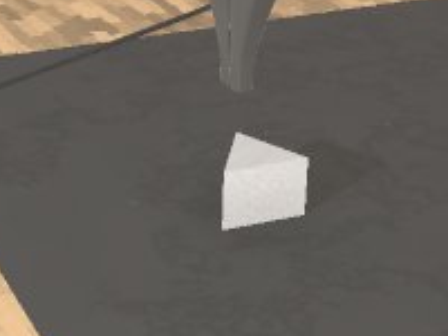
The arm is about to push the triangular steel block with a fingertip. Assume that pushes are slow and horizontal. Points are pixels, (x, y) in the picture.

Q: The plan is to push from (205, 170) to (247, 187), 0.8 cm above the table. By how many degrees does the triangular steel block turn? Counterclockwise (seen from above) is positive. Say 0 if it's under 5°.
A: -33
